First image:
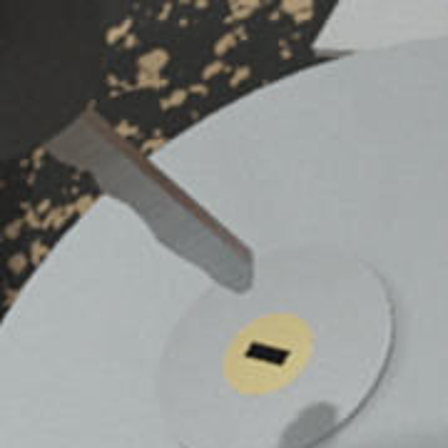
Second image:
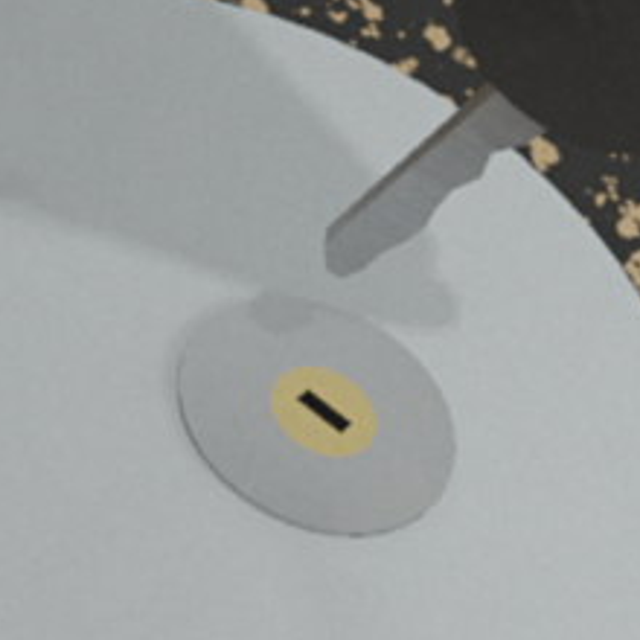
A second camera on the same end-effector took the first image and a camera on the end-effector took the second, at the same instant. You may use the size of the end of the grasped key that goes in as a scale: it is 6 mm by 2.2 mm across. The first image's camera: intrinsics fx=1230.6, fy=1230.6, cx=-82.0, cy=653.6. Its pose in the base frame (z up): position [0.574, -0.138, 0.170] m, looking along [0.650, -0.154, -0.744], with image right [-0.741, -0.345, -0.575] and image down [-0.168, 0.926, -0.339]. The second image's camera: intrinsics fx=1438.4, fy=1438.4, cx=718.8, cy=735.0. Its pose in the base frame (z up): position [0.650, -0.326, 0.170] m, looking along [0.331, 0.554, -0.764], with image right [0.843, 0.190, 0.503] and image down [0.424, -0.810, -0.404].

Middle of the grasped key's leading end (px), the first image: (246, 283)
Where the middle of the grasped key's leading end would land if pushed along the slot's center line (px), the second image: (284, 375)
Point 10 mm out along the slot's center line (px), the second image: (351, 358)
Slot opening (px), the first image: (267, 353)
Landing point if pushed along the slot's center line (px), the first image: (302, 367)
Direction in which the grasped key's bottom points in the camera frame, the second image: [-0.72, 0.27, 0.64]
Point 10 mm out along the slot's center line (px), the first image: (237, 312)
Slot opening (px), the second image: (324, 411)
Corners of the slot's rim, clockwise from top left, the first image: (252, 340), (292, 351), (282, 367), (242, 356)

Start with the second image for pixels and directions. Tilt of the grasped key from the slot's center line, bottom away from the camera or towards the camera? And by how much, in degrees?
0°

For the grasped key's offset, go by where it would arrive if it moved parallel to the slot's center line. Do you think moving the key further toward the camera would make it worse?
No

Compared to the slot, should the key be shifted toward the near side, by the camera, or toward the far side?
Toward the near side, 2 mm.
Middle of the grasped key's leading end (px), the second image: (334, 265)

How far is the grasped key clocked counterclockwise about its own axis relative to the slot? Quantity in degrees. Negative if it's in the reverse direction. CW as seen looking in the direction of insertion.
28

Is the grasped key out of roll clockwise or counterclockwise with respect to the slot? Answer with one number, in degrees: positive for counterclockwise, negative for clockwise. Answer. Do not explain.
28
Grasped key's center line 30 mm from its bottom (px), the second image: (519, 106)
